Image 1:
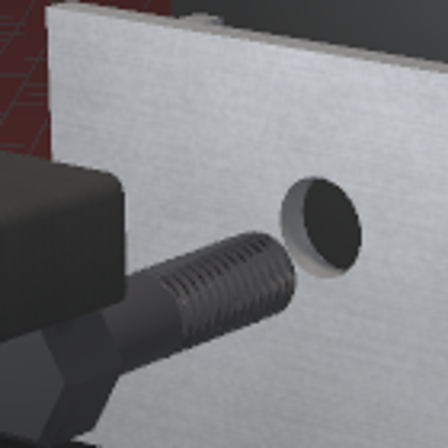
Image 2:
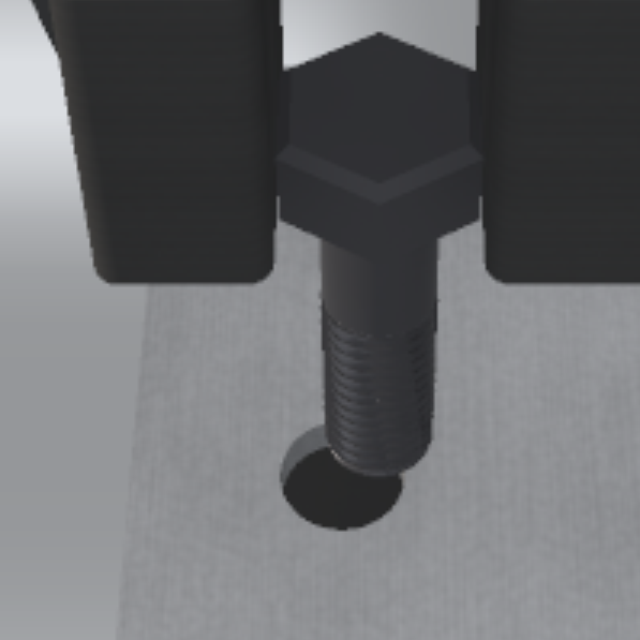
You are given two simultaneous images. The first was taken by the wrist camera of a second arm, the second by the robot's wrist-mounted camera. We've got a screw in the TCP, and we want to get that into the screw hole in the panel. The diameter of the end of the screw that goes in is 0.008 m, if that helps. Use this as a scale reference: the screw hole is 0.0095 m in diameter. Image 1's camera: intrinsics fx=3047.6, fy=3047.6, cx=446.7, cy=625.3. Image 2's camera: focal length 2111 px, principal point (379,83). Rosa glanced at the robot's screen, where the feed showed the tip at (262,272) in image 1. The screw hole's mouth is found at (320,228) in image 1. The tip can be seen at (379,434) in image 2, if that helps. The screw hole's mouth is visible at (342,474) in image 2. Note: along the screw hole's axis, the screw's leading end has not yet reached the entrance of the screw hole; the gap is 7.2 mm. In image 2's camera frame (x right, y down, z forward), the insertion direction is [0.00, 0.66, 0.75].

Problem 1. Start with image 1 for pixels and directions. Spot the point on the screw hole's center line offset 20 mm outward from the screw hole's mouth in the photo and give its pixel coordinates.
(177,276)

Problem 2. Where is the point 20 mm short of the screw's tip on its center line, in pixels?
(121,325)

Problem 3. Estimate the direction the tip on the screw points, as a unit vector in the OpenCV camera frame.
[0.55, -0.32, 0.77]

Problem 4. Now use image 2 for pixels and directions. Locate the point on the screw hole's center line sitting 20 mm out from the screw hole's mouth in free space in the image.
(338,321)

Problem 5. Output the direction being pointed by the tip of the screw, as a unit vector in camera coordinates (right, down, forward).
[0.00, 0.69, 0.72]

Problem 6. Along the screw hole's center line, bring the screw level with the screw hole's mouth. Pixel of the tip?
(379,485)

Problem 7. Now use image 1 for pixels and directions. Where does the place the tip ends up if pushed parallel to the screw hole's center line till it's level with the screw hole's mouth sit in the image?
(312,255)

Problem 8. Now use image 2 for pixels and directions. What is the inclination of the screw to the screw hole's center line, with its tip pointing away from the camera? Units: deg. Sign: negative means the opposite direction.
-2

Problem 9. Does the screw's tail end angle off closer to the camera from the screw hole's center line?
No

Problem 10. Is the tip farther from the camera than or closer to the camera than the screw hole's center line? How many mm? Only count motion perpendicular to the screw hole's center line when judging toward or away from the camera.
1.0 mm closer

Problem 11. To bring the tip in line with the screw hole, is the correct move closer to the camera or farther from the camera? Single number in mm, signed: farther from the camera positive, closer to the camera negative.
1.0

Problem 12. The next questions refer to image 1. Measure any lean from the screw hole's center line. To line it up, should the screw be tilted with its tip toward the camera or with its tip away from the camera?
Tilt it 2° with its tip toward the camera.

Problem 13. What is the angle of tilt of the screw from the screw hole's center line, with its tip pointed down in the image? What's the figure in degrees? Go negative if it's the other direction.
-1

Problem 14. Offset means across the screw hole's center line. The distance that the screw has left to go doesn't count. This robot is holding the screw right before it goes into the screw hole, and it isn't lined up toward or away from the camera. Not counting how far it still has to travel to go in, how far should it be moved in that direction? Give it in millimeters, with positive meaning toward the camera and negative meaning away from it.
+2.0 mm

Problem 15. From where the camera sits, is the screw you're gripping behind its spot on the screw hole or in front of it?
Behind
